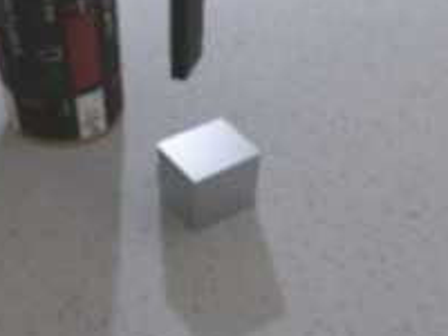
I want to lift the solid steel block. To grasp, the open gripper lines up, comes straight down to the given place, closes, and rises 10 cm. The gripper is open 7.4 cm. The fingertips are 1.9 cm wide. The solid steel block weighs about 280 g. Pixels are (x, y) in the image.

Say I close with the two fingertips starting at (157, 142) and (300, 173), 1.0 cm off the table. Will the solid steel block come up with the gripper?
No
